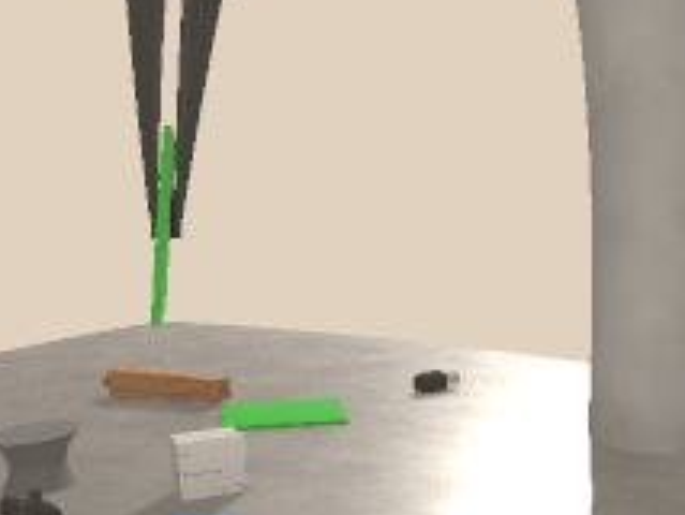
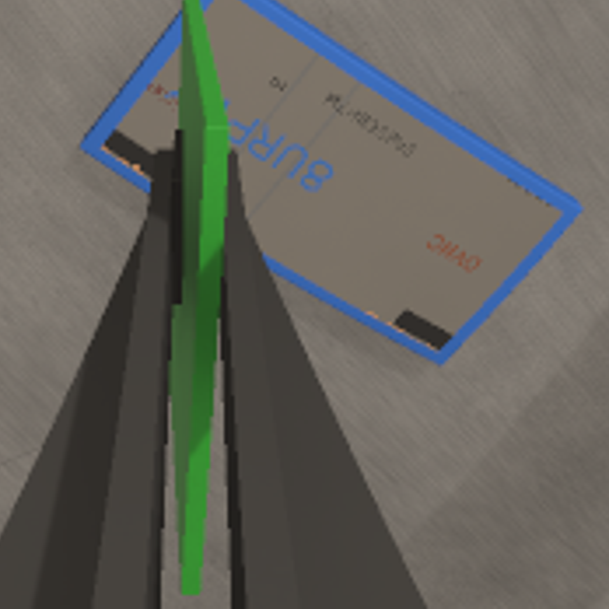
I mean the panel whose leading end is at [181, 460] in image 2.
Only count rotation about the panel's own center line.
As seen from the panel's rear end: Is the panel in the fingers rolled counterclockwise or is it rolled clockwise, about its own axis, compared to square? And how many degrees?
3° counterclockwise
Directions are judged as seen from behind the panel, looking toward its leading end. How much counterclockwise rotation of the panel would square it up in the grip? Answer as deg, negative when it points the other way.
-3
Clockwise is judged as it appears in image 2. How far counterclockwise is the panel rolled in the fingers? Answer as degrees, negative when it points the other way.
3
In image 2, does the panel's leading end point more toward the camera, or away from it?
Away
